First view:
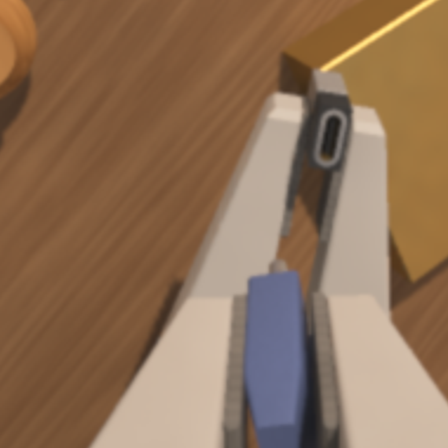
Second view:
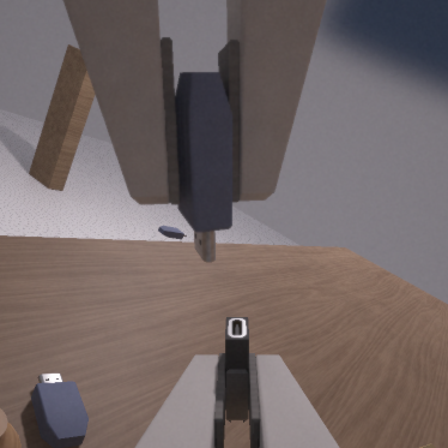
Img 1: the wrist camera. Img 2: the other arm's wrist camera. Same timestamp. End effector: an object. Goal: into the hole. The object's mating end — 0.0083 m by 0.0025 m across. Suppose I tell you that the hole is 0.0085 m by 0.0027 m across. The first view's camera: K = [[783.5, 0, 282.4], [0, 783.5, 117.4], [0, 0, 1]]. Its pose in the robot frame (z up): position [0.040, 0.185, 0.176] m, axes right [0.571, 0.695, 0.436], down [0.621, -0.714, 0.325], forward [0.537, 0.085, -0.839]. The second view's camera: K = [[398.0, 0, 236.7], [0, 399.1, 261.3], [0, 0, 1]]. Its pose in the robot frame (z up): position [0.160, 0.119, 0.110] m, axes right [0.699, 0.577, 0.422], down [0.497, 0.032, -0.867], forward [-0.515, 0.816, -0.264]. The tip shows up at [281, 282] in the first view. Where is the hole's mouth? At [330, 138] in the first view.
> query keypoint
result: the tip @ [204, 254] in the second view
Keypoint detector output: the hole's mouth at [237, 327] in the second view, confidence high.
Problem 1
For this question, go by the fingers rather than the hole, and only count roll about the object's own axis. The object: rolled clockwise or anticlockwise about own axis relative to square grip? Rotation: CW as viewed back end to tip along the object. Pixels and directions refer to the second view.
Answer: Anticlockwise
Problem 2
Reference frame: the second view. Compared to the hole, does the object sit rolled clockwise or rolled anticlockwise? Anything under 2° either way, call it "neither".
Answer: Anticlockwise
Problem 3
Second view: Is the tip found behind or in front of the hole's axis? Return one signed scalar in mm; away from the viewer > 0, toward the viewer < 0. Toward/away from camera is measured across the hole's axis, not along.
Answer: -14.6
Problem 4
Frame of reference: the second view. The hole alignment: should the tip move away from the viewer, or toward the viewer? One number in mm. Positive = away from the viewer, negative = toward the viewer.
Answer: 14.6
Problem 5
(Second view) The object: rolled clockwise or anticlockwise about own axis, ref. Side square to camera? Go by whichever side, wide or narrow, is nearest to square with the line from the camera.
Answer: Anticlockwise
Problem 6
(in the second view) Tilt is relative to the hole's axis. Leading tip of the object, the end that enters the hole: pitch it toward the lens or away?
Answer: Toward the lens
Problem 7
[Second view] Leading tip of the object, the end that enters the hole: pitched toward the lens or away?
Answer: Away
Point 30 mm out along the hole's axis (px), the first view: [347, 215]
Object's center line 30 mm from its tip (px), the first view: [281, 445]
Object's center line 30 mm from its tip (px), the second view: [199, 81]
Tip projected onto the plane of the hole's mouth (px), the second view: [207, 361]
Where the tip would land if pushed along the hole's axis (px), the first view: [279, 212]
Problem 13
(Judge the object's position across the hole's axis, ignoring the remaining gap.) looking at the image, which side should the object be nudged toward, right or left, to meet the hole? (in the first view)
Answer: right
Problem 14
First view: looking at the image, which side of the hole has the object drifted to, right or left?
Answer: left
